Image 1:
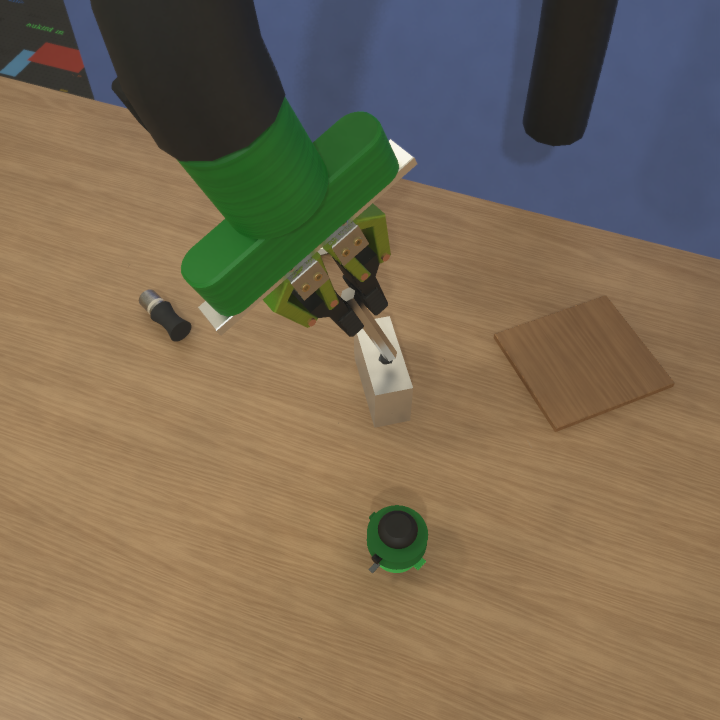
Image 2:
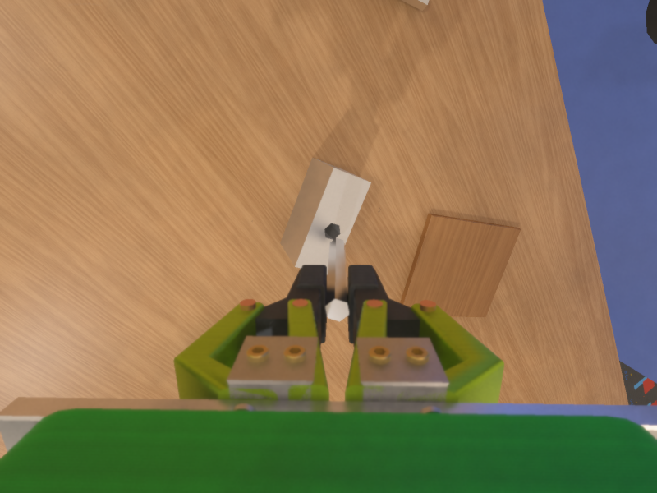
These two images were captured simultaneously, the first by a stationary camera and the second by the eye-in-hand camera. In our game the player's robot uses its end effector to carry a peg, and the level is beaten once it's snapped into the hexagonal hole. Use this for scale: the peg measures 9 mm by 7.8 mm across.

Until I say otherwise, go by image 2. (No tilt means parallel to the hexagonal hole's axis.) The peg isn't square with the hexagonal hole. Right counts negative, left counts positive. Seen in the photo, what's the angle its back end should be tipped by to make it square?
-21°

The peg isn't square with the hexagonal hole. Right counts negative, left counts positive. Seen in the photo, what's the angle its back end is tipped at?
21°

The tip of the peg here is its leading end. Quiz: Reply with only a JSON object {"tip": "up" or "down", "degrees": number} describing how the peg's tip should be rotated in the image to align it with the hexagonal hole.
{"tip": "up", "degrees": 5}

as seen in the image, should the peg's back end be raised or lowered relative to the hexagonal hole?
it should be lowered.

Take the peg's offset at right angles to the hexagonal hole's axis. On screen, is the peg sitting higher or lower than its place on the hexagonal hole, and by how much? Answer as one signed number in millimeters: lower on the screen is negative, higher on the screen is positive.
-5 mm

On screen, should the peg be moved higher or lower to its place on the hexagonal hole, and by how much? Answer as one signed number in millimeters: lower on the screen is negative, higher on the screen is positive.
+5 mm

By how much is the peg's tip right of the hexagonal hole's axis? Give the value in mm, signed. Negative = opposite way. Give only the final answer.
0
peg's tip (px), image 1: (390, 355)
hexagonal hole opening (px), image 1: (386, 358)
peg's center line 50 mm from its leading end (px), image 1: (363, 317)
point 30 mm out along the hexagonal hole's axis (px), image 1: (387, 329)
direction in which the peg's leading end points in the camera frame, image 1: [0.34, 0.43, 0.84]
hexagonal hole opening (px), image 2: (332, 231)
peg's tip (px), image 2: (337, 245)
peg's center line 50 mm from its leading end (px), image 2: (337, 280)
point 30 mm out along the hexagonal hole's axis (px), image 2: (353, 251)
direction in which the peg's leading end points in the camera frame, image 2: [0.02, -0.30, 0.95]
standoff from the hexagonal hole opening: 9 mm
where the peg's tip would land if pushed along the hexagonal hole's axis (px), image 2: (331, 239)
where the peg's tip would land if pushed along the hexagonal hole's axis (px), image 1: (390, 363)

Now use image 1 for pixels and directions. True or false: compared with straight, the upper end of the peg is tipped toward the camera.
True

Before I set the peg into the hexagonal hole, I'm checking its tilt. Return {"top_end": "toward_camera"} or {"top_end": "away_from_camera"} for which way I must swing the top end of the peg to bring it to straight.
{"top_end": "away_from_camera"}
